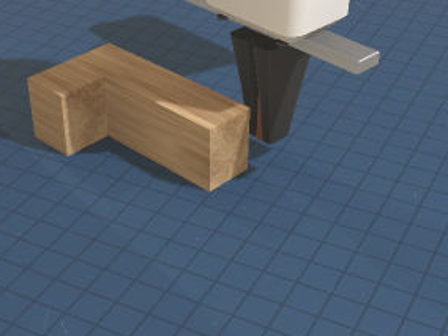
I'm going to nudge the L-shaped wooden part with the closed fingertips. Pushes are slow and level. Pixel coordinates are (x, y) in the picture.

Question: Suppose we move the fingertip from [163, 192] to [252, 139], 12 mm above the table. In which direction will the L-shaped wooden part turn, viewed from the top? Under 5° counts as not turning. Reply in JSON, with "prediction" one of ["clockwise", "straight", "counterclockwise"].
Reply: {"prediction": "counterclockwise"}
